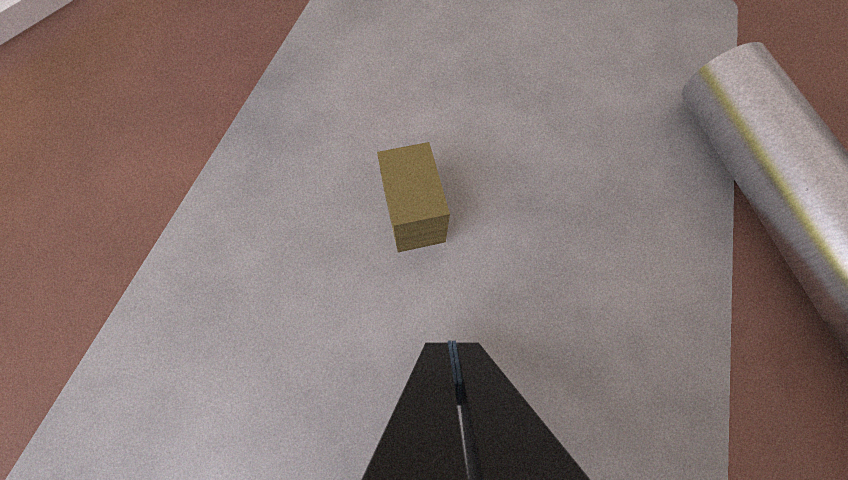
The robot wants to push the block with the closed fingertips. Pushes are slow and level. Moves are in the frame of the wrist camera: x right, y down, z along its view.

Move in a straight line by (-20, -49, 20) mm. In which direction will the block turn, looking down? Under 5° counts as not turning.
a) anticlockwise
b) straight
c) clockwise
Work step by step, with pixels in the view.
The push goes from (451, 350) to (396, 208).
In the view, it goes mostly up.
The center of mass is at (412, 199).
The push's line passes left of the center of mass.
Pushing up, left of the center of mass, turns it clockwise.
Answer: c
